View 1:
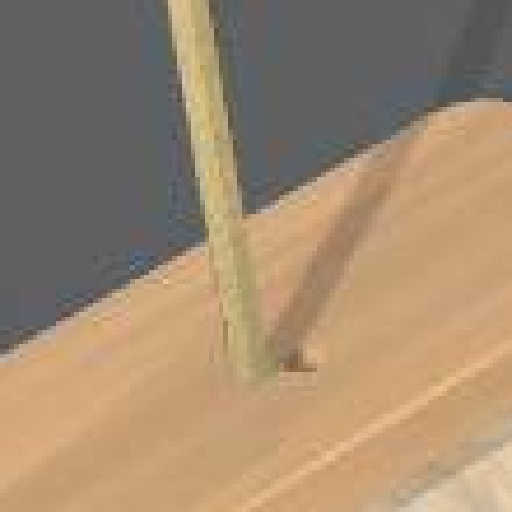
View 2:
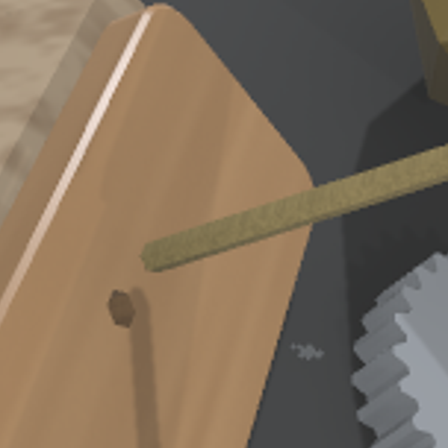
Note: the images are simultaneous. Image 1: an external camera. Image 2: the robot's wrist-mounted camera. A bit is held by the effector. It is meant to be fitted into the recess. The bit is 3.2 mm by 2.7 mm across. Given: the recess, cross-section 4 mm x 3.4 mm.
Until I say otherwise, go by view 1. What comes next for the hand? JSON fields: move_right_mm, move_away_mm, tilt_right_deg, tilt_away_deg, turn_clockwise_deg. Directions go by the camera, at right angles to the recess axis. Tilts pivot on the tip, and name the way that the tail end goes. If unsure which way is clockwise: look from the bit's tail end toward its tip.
{"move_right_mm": 4.3, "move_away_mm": 3.4, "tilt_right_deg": -2, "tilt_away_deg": -1, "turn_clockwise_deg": 3}

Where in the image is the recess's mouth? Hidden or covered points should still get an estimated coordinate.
[305, 359]

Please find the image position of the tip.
[250, 374]

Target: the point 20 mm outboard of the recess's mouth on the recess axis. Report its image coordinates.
[258, 130]

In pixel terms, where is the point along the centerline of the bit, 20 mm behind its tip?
[210, 138]

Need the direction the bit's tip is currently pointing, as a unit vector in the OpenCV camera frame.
[0.13, 0.84, 0.53]

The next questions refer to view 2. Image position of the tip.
[150, 258]

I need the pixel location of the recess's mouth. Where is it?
[121, 308]

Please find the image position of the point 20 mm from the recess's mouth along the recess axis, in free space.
[301, 247]

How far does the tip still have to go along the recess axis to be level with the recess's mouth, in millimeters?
2 mm

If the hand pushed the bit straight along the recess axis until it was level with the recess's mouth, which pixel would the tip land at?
[135, 263]

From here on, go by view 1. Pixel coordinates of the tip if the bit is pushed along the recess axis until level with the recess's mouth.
[254, 393]

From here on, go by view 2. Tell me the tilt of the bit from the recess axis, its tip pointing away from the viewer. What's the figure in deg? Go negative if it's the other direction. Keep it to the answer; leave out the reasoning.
+2
